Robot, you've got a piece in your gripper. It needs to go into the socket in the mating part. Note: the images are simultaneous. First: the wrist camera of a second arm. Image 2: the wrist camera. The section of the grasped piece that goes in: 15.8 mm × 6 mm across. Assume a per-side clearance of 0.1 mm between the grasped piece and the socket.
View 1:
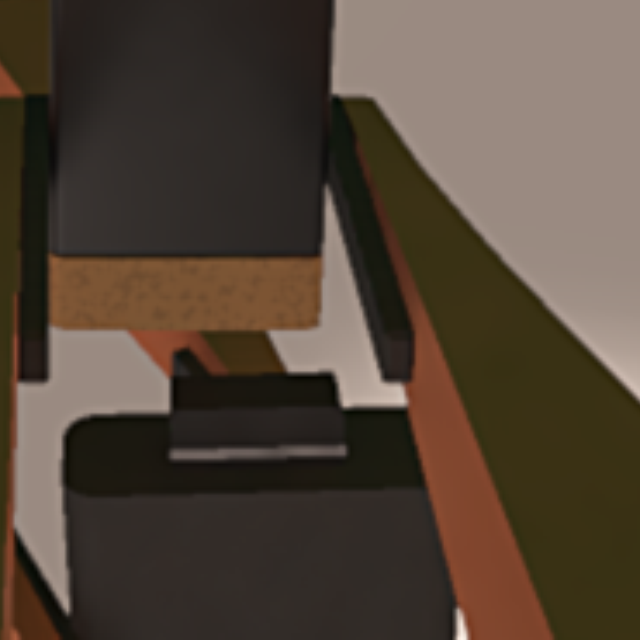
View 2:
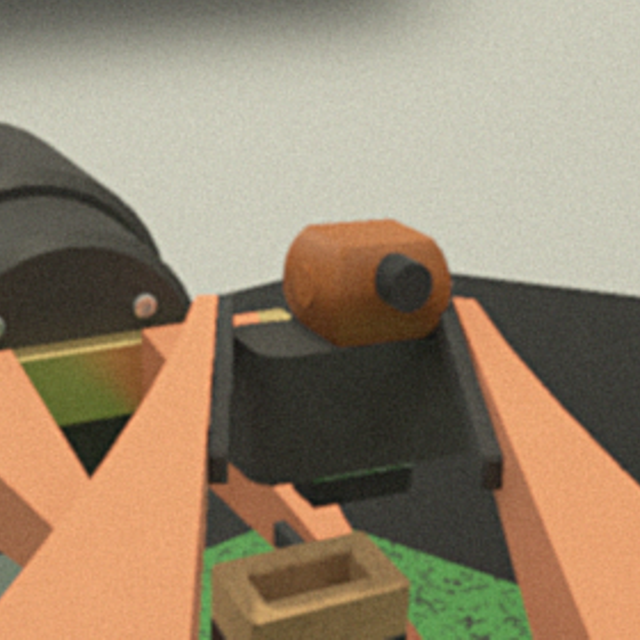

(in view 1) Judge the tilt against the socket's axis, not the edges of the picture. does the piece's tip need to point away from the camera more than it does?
no

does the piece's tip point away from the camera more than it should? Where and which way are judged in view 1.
yes

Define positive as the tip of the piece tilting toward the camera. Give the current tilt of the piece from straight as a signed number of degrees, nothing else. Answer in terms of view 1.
-3

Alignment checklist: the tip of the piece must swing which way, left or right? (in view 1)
right

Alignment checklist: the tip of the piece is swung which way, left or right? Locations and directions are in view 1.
left

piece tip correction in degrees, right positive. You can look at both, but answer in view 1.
4

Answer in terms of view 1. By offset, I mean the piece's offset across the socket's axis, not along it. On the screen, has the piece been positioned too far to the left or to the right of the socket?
It has been positioned too far to the right.

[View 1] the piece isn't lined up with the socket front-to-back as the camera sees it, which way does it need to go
back, away from the camera
